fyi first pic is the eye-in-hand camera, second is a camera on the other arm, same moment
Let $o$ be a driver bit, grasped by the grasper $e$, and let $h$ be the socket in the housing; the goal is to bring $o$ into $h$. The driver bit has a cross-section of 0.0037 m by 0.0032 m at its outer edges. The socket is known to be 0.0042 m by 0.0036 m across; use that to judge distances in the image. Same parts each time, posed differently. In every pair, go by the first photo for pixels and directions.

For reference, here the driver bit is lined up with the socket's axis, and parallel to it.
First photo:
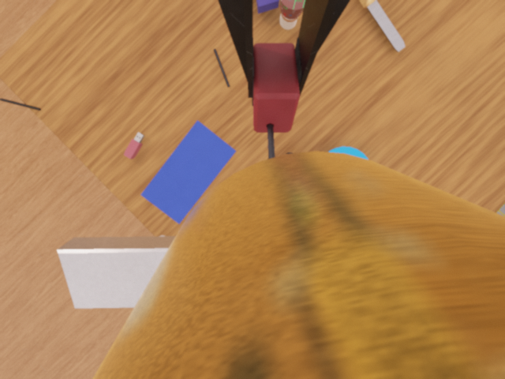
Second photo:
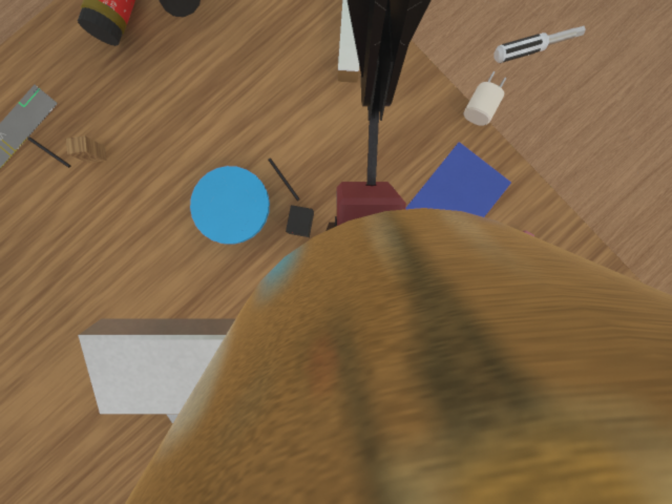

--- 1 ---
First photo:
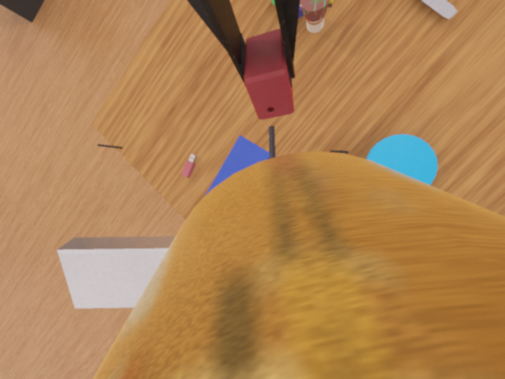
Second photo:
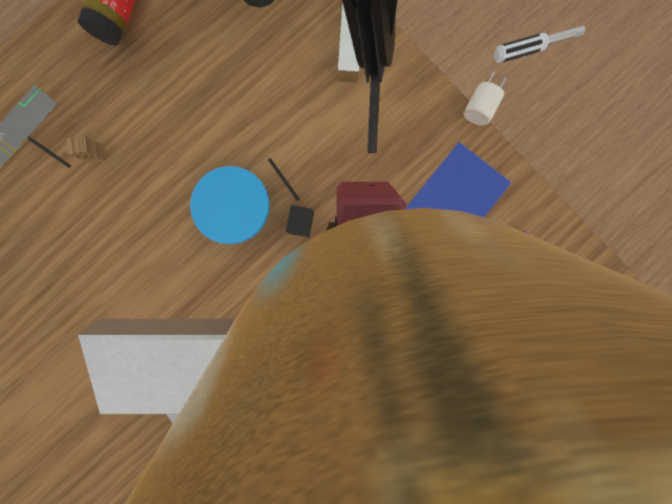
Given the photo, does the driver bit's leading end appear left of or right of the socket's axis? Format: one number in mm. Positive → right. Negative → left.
0.3
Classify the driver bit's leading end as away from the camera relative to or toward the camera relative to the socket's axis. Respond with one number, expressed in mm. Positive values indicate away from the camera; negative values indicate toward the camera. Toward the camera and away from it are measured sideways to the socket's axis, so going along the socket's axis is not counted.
1.8
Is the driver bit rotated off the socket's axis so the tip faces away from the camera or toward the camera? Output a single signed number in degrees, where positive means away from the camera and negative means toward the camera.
-3
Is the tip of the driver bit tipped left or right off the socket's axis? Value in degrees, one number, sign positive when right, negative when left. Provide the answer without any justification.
0
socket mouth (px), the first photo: (270, 109)
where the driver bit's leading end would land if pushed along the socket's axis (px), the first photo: (271, 112)
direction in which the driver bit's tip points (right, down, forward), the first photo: [0.01, -0.92, 0.40]

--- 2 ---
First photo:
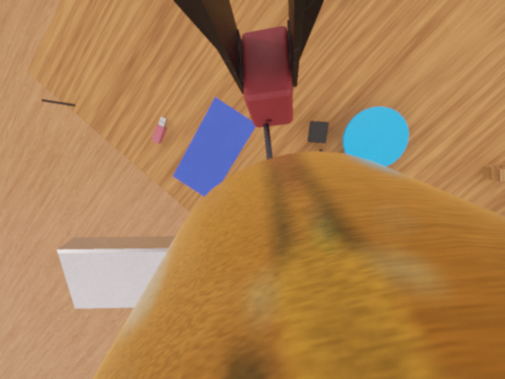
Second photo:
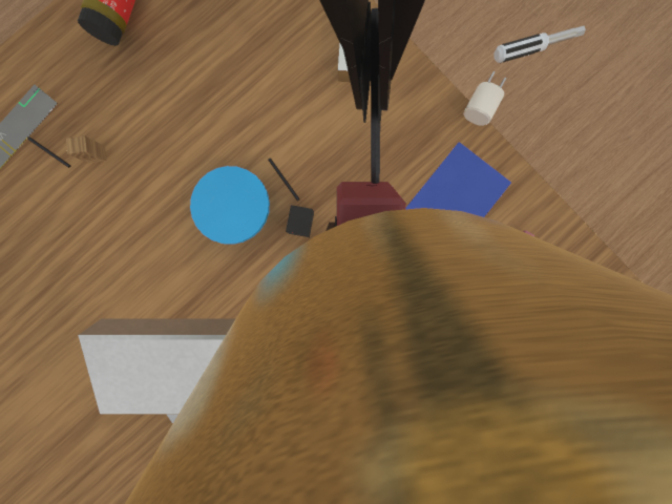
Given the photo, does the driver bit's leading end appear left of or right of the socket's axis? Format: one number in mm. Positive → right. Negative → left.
-1.6
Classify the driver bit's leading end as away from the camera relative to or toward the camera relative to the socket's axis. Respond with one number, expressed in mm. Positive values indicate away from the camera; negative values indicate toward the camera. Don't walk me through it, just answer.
3.1
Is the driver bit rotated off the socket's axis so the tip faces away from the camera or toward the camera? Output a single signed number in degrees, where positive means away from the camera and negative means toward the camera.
5
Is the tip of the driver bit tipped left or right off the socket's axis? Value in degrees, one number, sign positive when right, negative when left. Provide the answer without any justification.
-3
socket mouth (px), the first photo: (268, 120)
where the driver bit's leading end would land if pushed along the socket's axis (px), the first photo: (266, 123)
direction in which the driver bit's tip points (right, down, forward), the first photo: [-0.08, -0.95, 0.29]

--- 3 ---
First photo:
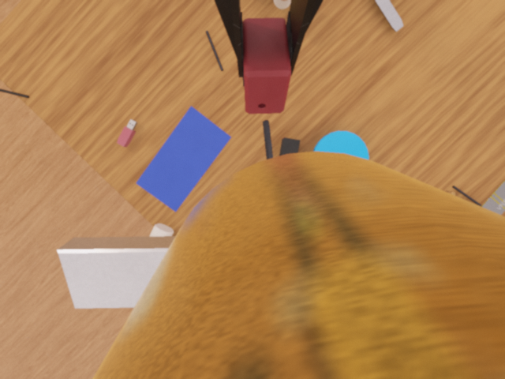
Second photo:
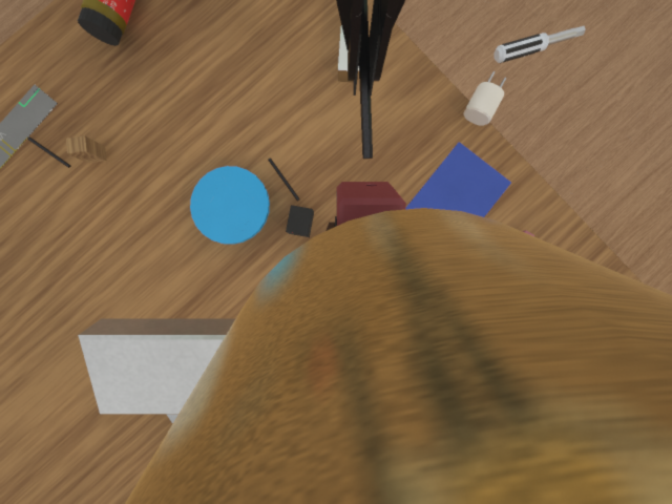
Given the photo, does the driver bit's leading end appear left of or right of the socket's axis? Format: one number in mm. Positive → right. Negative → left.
1.6
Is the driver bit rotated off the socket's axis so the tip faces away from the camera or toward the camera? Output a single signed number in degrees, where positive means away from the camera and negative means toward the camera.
-10
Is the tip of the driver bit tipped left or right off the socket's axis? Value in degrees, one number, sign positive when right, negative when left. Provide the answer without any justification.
-3
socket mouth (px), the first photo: (261, 106)
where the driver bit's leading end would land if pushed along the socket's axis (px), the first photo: (264, 106)
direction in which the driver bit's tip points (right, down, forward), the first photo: [-0.09, -0.98, 0.16]

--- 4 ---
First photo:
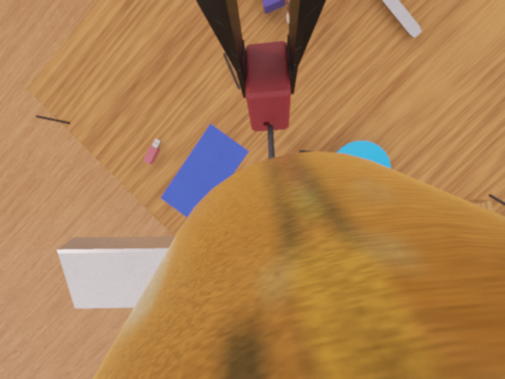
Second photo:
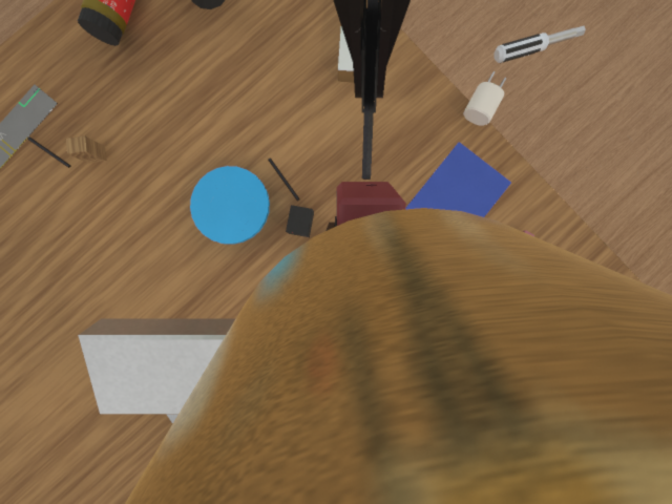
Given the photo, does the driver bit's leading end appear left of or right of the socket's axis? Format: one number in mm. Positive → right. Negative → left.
1.9
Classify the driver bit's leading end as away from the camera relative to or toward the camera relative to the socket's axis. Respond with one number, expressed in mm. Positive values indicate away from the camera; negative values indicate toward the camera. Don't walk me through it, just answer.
-1.2
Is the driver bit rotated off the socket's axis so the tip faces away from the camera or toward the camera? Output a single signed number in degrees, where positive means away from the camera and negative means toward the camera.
0
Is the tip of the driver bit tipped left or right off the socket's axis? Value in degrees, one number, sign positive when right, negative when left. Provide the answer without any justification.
0
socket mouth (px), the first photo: (266, 124)
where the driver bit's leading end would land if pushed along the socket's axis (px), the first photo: (270, 122)
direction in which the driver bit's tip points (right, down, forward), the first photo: [-0.01, -0.93, 0.37]

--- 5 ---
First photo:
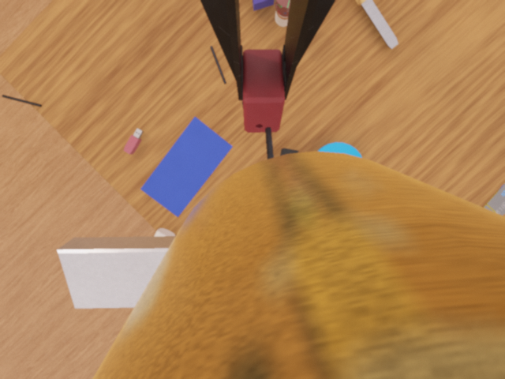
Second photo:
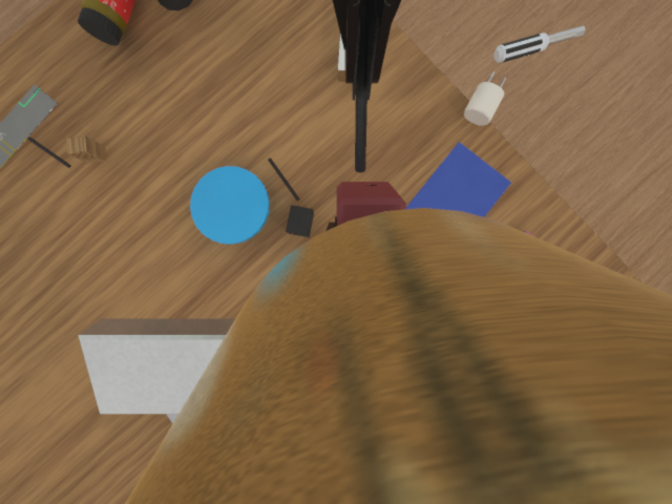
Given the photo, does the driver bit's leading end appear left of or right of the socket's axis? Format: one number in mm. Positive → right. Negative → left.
5.0
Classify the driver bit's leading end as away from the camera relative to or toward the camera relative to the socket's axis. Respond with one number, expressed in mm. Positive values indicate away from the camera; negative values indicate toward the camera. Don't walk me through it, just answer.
-6.0
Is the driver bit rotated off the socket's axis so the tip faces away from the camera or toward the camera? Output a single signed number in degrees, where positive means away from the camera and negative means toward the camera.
6
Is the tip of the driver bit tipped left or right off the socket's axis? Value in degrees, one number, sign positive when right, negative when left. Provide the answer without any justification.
-2
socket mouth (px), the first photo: (259, 126)
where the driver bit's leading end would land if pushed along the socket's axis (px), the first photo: (267, 119)
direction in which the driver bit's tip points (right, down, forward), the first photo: [-0.04, -0.90, 0.44]
